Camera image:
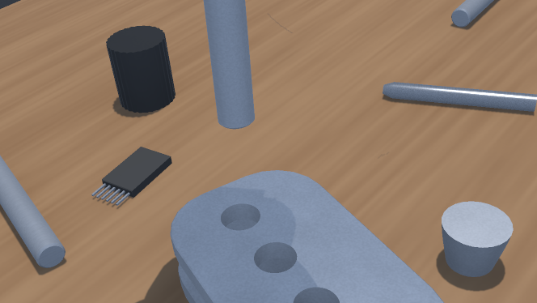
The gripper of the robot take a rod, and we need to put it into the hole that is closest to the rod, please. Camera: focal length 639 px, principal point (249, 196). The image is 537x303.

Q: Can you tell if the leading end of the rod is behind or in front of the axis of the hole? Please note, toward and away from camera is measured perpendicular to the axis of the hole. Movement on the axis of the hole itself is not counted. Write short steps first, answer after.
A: Bottom at (236, 121), hole at (240, 216)
Gap along the axis ≈ 36.5 mm
Pushed straight in, it lands at (247, 217)
Its miss has a component of 1.9 px toward the viewer
Scale that way ≈ 2.09 px/mm
Offset = 1.9 / 2.09 = 0.9 mm
Answer: In front
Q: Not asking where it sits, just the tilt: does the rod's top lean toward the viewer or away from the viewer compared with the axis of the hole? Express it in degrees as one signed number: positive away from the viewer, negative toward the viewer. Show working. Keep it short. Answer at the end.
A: Bottom at (236, 121)
30 mm back along its center line: (226, 16)
If it were straight, that would be at (225, 20)
The difference has a component of 4.2 px away from the viewer
At about 1.69 px/mm, that's 4.2 / 1.69 = 2.5 mm
Its top leans asin(2.5 / 30) = 5° that way, so its bottom points toward the viewer
Answer: 5
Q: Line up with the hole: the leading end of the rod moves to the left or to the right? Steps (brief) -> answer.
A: Bottom at (236, 121), hole at (240, 216)
Gap along the axis ≈ 36.5 mm
Pushed straight in, it lands at (247, 217)
Its miss has a component of 6.6 px to the right
Scale that way ≈ 3.14 px/mm
Offset = 6.6 / 3.14 = 2.1 mm
Answer: Left
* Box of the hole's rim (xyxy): [220, 203, 260, 230]
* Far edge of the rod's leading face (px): (235, 113)
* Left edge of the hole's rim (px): (220, 219)
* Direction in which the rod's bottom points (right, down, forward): [0.08, 0.81, 0.57]
